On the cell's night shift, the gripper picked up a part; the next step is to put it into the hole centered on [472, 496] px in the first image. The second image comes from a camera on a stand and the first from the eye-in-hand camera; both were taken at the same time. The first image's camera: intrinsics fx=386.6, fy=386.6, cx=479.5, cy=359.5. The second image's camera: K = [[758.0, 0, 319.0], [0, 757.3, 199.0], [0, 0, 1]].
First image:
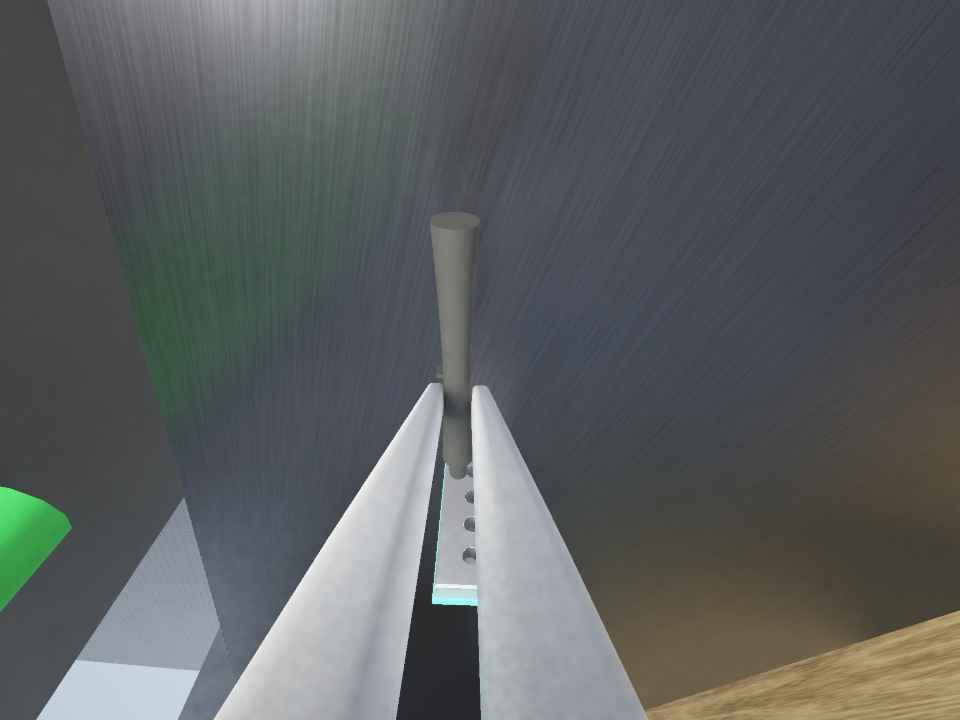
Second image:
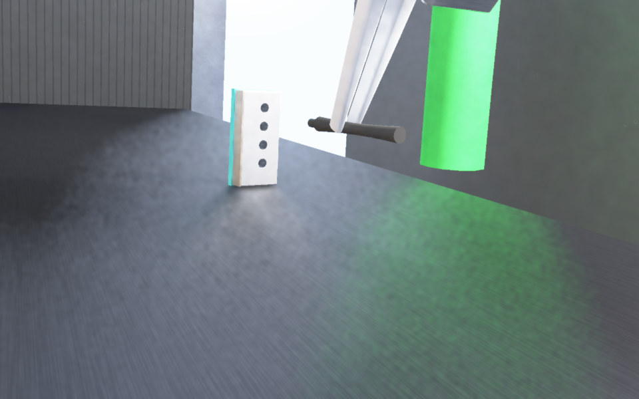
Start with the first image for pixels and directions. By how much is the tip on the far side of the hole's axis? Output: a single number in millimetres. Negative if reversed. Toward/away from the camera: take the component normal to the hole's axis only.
-20

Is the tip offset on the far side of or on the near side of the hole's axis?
Near side

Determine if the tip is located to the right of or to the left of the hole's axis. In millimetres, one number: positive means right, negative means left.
-6

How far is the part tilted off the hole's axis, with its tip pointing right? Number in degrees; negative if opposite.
2

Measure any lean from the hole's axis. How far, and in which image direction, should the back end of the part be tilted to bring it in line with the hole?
2° to the right

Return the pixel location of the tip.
[458, 472]

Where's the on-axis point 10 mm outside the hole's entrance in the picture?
[473, 483]

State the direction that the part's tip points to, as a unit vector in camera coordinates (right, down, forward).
[-0.03, 0.77, 0.63]

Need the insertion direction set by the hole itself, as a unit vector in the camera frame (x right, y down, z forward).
[-0.06, 0.77, 0.63]

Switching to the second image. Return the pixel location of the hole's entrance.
[263, 145]

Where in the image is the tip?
[310, 122]

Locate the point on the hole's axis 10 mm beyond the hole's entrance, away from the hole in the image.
[270, 146]

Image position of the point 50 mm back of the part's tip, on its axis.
[360, 129]

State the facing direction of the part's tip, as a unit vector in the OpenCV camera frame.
[-0.62, -0.16, 0.77]

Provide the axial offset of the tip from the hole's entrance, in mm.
47 mm

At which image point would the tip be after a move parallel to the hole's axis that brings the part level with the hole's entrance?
[272, 117]

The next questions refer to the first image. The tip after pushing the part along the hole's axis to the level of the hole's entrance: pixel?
[455, 538]

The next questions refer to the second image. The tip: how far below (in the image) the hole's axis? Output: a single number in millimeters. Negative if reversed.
-20

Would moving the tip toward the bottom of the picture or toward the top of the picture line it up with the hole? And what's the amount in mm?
Down, 20 mm
